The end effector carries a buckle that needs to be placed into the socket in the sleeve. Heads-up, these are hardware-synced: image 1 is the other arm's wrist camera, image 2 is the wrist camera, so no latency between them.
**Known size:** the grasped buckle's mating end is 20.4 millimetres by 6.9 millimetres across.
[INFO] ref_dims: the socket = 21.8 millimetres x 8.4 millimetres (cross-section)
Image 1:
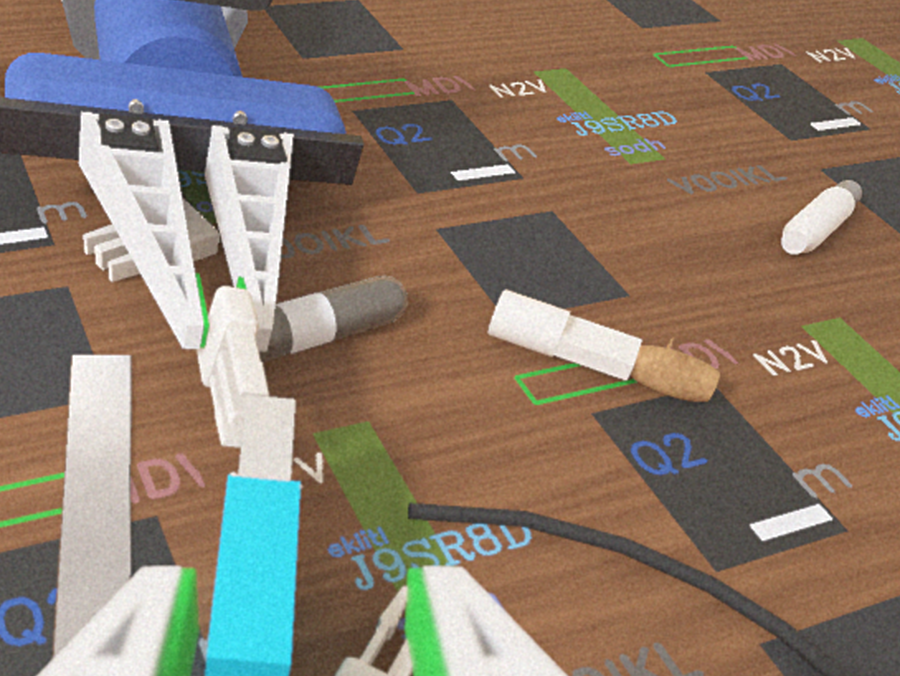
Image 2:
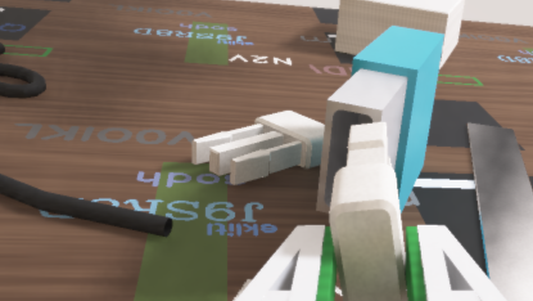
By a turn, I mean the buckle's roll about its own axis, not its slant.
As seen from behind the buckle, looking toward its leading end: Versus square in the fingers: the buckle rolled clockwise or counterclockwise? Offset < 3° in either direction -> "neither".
counterclockwise

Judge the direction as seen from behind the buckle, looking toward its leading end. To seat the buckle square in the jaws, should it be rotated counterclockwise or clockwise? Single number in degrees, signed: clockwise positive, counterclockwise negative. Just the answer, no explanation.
7.1

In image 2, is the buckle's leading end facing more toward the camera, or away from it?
away

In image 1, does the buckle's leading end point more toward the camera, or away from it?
toward
